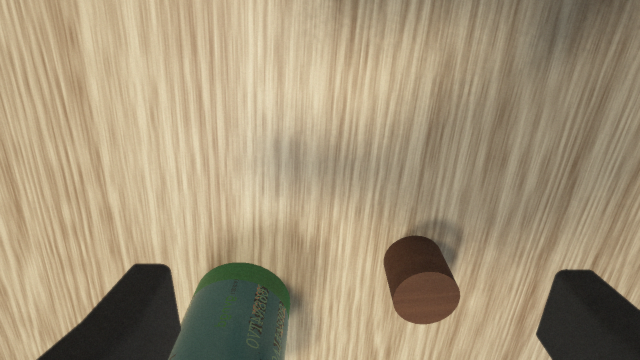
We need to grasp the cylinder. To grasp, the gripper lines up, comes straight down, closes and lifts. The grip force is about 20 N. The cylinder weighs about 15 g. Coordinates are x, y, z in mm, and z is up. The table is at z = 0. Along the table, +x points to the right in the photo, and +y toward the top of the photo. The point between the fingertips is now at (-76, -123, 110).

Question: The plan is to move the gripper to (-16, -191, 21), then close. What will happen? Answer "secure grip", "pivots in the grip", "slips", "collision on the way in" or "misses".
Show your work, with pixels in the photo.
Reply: Open fingertips: (375, 284) and (539, 286)
Their height above the table: 21 mm
Way in: clear.
The fingers overlap it by 10 mm from their tips.
Width at the pads: 31 mm
Once gripped, the pads press on it head-on.
Weight: about 15 g
Center of mass: (419, 278), 1 mm horizontally from the middle of where it's gripped
The pads can hold that.
Answer: secure grip

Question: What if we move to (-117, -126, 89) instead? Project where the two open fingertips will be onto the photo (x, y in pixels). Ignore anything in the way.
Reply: (57, 256) and (356, 260)
